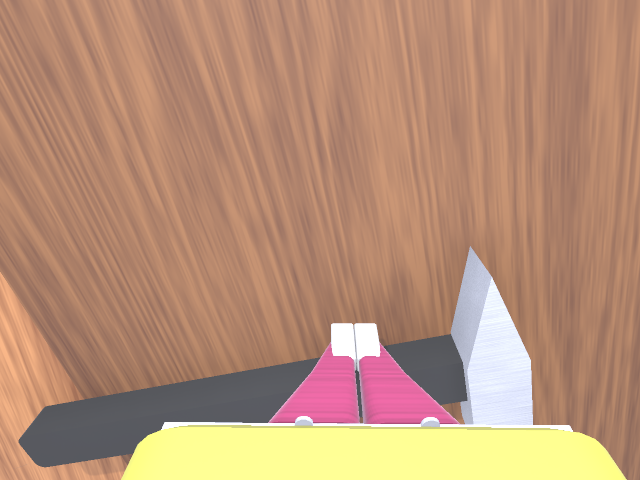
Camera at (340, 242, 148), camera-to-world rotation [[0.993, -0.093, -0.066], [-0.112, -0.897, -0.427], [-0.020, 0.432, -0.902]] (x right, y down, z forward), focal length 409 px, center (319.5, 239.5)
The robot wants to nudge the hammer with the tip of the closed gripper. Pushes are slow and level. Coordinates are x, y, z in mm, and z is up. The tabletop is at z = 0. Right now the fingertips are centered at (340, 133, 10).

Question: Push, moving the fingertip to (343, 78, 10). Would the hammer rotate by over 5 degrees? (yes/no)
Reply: yes

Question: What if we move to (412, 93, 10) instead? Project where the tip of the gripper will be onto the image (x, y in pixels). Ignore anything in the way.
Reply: (520, 389)

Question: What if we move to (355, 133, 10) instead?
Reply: (389, 326)

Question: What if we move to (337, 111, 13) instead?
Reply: (352, 376)
